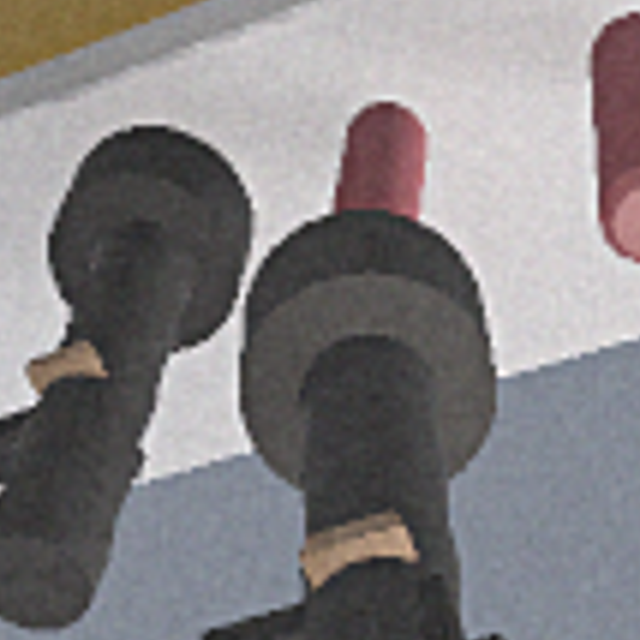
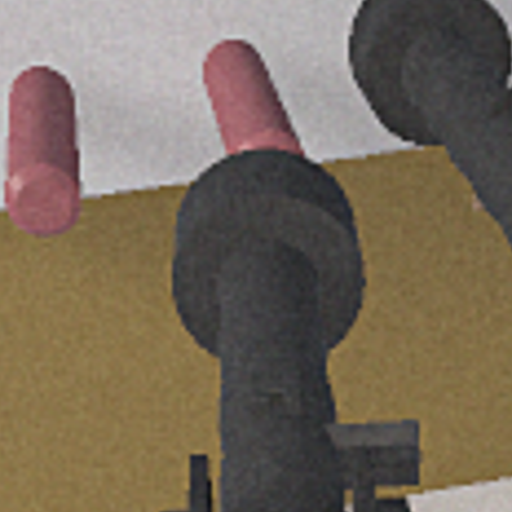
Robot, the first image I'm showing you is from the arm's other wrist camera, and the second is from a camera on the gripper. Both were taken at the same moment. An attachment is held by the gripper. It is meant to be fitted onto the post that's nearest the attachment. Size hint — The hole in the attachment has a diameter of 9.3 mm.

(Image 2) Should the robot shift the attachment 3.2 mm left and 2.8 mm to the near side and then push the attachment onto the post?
No. That move goes the wrong way. Swing the attachment's back end 7 degrees right, pivoting on its leading end. Shift the attachment 3.2 mm right and 2.8 mm to the near side. Then guide it straight on.
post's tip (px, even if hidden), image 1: [360, 313]
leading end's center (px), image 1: [364, 326]
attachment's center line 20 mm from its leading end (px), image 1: [372, 448]
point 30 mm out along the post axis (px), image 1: [331, 507]
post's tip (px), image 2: [271, 171]
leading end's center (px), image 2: [265, 236]
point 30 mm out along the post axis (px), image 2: [316, 288]
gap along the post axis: 9.6 mm
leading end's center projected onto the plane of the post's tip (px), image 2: [254, 202]
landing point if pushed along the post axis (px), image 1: [372, 271]

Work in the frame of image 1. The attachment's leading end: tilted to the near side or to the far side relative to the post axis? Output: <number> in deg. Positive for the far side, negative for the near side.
4

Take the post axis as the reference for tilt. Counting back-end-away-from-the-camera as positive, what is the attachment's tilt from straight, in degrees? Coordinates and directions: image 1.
-4 degrees

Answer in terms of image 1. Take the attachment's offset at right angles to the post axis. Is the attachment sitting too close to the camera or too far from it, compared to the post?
Too close

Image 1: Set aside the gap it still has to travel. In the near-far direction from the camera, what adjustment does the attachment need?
Move it farther from the camera.
